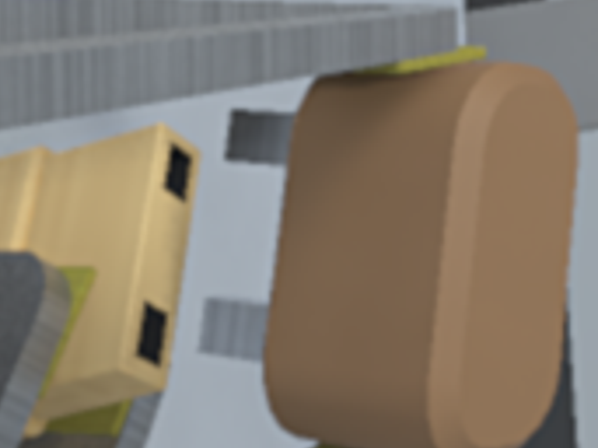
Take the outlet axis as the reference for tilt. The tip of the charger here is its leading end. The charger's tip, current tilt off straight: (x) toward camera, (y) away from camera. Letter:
y
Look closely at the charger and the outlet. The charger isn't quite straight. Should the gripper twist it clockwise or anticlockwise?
clockwise
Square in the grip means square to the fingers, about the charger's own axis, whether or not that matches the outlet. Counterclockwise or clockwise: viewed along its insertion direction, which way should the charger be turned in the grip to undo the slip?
It should be turned counterclockwise in the grip.
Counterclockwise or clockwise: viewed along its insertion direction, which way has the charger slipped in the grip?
It has slipped clockwise in the grip.
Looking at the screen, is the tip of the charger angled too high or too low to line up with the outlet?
Too high
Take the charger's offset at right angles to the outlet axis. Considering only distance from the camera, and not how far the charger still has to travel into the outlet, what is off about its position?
It is too close to the camera
